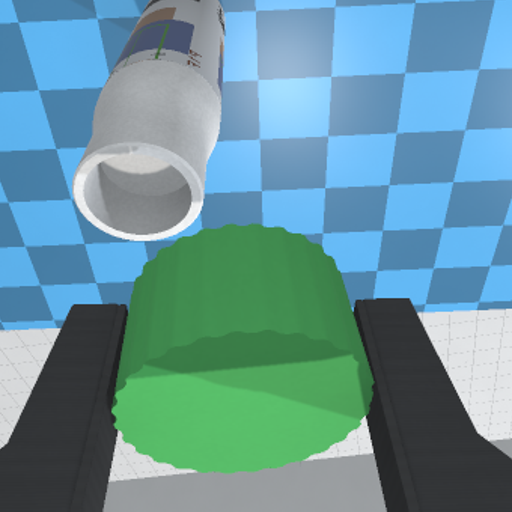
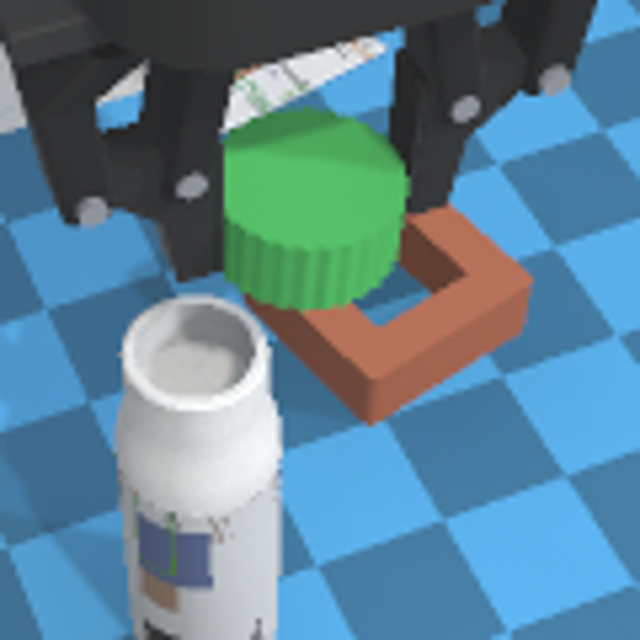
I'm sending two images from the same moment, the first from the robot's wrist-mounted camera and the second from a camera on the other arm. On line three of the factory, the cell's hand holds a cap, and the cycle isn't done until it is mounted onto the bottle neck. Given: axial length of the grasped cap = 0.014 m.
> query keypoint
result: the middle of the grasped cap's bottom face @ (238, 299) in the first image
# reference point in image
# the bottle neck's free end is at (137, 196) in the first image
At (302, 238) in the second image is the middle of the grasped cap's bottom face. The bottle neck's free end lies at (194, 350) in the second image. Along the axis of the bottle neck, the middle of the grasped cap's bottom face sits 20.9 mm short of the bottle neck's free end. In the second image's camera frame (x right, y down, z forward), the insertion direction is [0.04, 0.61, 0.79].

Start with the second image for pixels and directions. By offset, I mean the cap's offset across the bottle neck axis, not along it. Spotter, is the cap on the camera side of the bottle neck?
No
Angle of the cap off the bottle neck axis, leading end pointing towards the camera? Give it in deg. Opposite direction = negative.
1
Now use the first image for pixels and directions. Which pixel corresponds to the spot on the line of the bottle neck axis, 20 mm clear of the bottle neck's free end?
(111, 295)
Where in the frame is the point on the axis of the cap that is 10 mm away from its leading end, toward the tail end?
(243, 373)
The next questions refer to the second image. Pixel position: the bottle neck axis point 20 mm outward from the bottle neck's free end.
(191, 272)
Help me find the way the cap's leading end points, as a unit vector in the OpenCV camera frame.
[-0.01, 0.63, 0.78]
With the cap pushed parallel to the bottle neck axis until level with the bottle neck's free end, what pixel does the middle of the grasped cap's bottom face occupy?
(299, 320)
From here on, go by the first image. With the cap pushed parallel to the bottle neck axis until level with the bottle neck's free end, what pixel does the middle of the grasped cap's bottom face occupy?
(237, 196)
